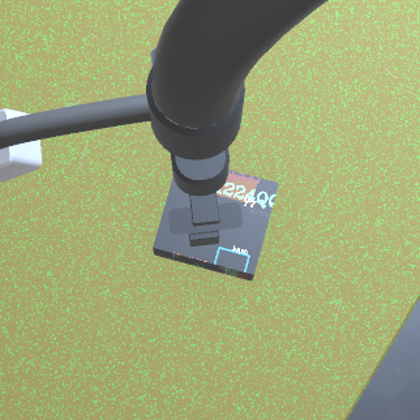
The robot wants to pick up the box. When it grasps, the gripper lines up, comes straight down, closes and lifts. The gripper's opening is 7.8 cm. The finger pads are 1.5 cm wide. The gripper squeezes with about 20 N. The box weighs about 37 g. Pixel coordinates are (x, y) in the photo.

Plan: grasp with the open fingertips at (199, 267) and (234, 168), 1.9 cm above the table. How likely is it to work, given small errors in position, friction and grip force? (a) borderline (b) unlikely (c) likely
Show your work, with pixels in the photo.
Way in: clear.
The fingers overlap it by 0.9 cm from their tips.
Width at the pads: 7.0 cm
Once gripped, the pads press on it head-on.
Weight: about 37 g
Center of mass: (215, 219), 0.1 cm horizontally from the middle of where it's gripped
The pads can hold that.
Answer: c
